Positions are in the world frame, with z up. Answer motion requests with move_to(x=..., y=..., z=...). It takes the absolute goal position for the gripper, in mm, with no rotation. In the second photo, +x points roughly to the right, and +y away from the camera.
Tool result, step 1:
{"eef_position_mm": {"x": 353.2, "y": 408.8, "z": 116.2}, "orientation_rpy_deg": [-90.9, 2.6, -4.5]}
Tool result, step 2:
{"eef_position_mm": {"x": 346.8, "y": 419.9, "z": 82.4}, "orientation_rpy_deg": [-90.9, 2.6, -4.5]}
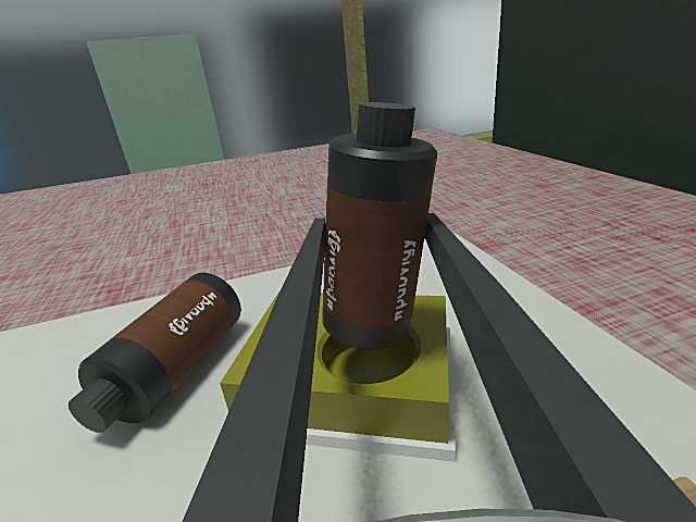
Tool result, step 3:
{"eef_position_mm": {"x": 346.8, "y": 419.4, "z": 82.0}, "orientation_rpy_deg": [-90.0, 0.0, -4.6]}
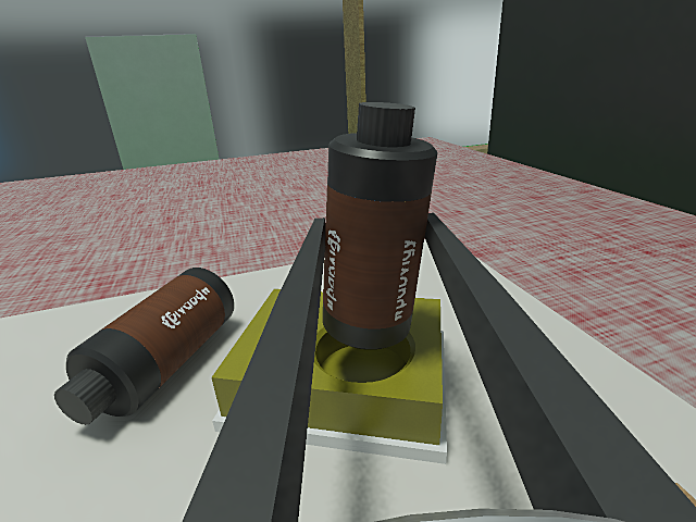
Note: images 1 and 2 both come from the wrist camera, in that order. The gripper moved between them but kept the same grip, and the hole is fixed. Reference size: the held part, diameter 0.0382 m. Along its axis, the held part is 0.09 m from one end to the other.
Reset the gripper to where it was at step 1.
move_to(x=353.2, y=408.8, z=116.2)
